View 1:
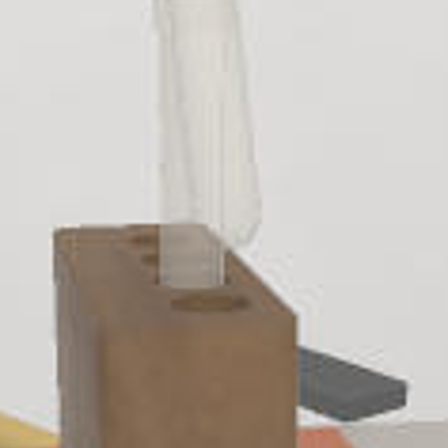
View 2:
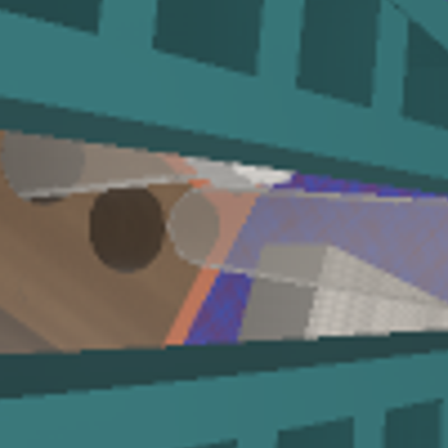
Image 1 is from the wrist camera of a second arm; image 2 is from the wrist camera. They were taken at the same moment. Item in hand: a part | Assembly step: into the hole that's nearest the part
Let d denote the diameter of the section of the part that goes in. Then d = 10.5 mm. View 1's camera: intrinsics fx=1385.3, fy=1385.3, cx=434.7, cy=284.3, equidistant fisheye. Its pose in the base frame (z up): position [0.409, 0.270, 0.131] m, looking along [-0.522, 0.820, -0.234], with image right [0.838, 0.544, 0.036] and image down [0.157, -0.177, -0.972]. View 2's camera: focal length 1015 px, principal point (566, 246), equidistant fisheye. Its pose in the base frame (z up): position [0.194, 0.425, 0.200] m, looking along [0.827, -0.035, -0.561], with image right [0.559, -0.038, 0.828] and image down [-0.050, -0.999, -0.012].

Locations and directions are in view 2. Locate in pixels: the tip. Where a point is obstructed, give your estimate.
(189, 223)
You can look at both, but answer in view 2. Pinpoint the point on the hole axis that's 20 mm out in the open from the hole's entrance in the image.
(210, 222)
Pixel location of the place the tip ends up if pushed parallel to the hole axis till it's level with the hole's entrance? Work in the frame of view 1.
(230, 307)
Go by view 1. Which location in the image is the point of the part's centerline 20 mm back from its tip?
(215, 119)
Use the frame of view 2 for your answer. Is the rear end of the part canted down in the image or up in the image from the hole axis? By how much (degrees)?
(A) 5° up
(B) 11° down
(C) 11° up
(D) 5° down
D
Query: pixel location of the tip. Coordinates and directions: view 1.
(230, 248)
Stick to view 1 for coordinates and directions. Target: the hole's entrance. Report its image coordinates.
(211, 303)
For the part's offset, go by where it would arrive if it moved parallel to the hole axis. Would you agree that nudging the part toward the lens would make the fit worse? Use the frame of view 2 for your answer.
No
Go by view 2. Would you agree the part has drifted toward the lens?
No
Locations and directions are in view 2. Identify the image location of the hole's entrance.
(127, 226)
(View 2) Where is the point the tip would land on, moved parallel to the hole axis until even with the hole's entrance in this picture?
(152, 225)
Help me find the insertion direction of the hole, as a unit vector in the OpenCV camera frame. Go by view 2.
[-0.83, 0.01, 0.56]
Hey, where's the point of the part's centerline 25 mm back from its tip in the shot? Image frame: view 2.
(295, 236)
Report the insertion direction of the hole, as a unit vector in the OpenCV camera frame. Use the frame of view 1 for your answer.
[-0.04, 0.97, 0.23]
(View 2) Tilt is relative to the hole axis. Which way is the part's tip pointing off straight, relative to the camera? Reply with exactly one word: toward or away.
away
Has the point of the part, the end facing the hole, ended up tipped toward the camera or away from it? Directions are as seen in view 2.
Away from it
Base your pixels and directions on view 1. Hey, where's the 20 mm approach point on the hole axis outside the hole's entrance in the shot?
(211, 176)
